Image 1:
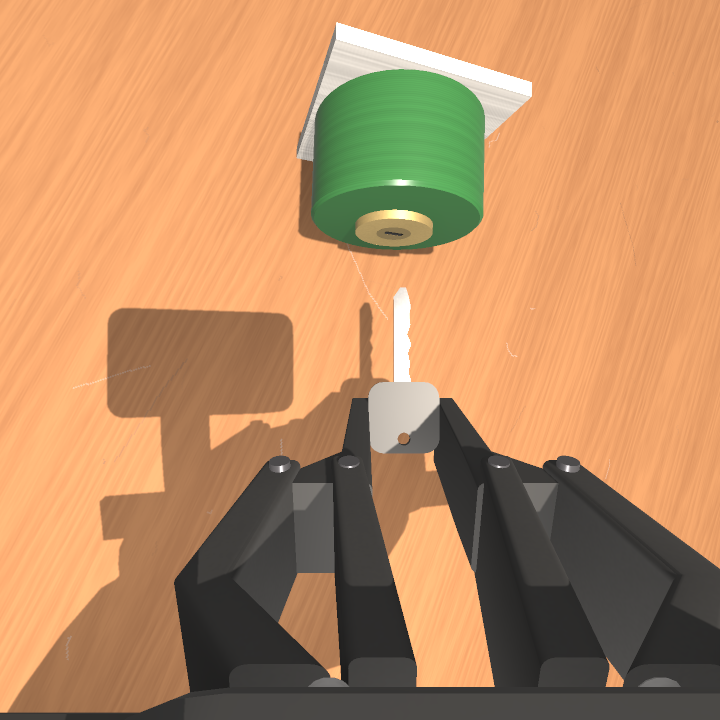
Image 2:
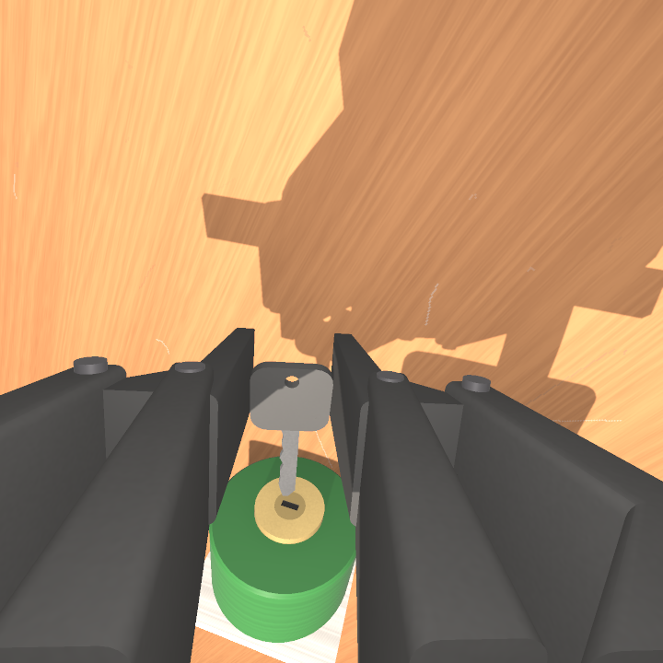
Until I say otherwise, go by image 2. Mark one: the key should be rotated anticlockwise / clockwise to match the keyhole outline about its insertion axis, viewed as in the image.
clockwise

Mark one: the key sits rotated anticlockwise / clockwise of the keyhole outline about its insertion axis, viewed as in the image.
anticlockwise

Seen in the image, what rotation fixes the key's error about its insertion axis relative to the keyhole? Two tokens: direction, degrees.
clockwise 18

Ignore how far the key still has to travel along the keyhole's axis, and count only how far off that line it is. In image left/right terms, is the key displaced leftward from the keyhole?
Yes

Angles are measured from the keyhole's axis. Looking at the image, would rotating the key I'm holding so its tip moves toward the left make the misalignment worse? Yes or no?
No

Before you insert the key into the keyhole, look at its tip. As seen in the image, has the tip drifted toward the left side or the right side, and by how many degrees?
The right side, 2 degrees

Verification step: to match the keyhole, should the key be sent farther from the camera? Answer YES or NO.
YES
